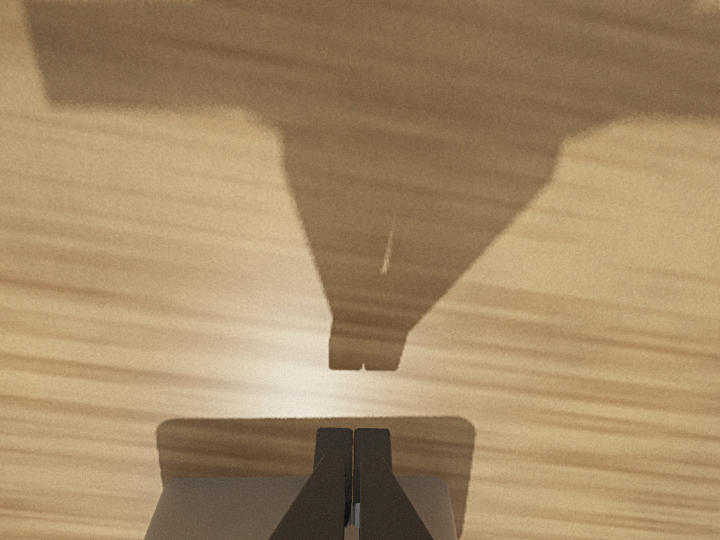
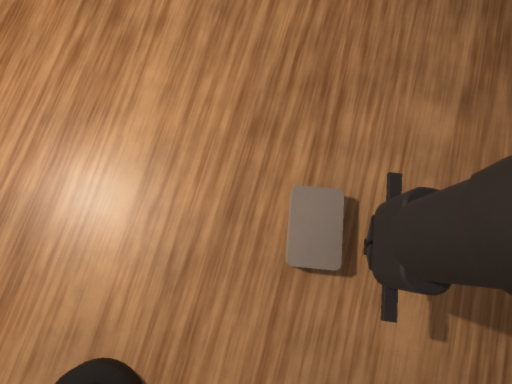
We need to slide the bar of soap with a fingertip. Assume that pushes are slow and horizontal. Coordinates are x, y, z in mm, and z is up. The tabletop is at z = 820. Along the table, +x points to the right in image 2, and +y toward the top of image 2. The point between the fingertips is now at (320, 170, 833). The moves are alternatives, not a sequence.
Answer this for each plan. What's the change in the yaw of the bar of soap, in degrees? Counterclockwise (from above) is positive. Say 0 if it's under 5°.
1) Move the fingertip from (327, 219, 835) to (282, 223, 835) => 17
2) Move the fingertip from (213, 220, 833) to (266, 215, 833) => -26
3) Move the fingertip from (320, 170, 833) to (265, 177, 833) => -17
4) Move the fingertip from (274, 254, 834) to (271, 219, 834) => 0
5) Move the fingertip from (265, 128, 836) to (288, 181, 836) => 27
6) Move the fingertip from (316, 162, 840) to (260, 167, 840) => -32
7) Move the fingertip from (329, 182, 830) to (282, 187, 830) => 0
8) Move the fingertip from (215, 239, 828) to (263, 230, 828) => -21
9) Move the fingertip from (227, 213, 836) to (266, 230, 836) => -29
